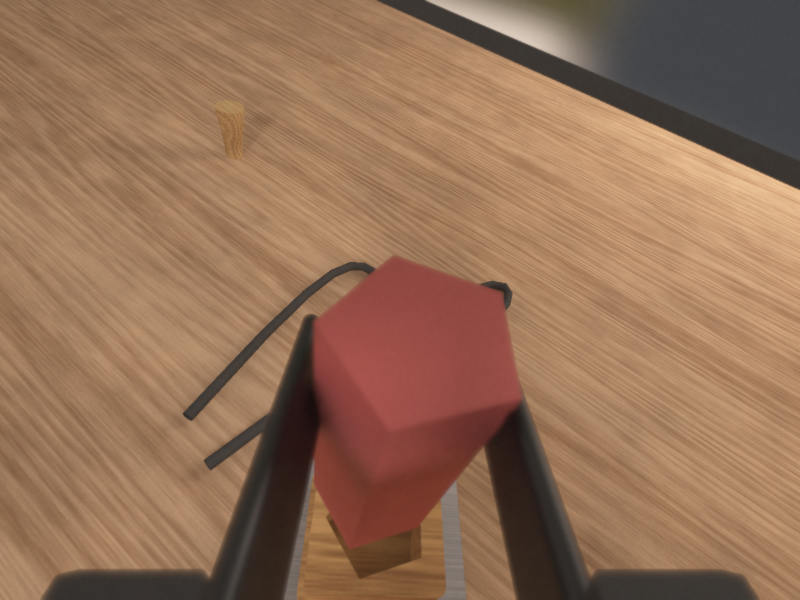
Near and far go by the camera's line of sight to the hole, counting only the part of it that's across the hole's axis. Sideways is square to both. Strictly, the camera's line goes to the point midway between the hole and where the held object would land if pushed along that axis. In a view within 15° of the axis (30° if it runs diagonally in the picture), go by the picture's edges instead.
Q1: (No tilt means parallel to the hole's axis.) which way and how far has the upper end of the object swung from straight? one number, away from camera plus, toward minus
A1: -2.9°
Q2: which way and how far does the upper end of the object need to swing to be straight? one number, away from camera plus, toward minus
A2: +2.9°
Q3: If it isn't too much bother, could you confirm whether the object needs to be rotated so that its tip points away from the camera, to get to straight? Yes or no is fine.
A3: No
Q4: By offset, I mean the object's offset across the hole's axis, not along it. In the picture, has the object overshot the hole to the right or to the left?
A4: It has overshot to the left.
